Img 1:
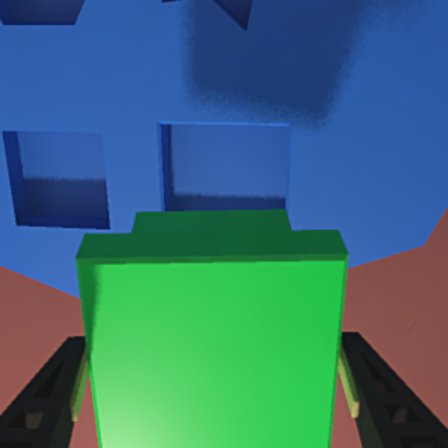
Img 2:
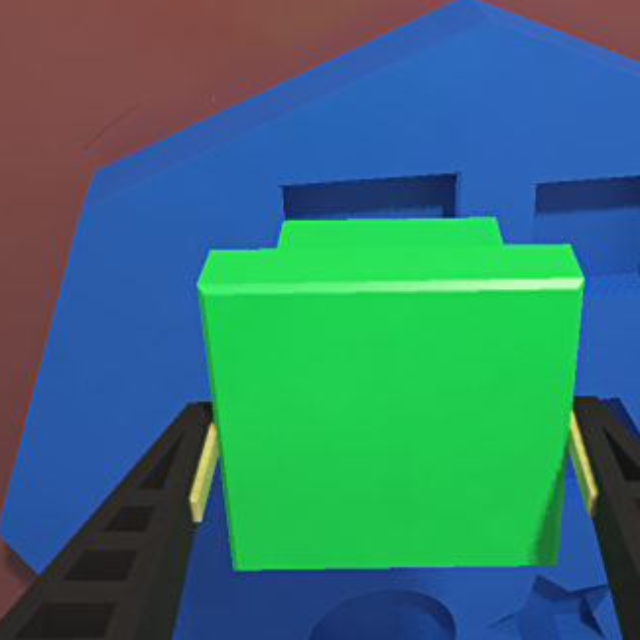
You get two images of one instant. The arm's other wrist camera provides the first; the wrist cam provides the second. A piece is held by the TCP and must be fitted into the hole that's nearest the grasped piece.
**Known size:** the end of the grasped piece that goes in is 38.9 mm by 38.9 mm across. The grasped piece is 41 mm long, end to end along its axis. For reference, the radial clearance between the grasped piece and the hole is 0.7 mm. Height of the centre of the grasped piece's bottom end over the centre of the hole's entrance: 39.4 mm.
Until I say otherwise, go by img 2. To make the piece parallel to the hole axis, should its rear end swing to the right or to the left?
right
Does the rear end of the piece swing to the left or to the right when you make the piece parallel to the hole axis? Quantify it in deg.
right, 7 deg
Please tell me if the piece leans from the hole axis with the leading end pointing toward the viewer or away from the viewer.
away
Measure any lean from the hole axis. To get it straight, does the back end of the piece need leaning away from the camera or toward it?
Away from the camera
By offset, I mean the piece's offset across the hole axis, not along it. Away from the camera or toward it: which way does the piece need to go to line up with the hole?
away
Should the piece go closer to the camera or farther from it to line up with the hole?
Farther
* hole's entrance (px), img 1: [223, 186]
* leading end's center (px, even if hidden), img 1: [212, 273]
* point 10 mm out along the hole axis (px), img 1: [219, 197]
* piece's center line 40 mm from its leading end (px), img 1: [213, 365]
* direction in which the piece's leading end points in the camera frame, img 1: [0.00, -0.45, 0.89]
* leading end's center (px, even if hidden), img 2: [390, 308]
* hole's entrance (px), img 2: [372, 259]
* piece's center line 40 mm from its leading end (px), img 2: [393, 436]
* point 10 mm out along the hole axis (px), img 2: [378, 280]
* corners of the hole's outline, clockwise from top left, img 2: [282, 189], [457, 176], [453, 322], [294, 337]
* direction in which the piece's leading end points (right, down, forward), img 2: [0.00, -0.45, 0.89]
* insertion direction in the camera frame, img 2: [-0.14, -0.49, 0.86]
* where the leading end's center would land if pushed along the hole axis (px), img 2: [366, 218]
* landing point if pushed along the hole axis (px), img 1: [227, 218]
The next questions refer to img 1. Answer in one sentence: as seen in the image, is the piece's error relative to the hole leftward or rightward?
Its error is rightward.
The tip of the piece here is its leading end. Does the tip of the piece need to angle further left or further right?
Further right
